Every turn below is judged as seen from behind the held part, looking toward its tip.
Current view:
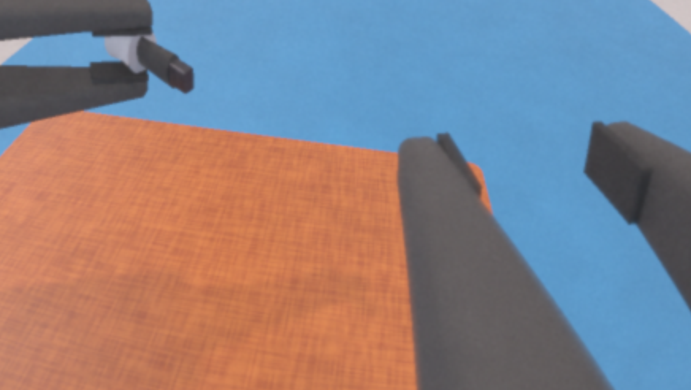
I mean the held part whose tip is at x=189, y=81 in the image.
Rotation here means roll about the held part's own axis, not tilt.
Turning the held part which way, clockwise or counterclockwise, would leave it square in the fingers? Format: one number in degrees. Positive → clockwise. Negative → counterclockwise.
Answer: -10.9
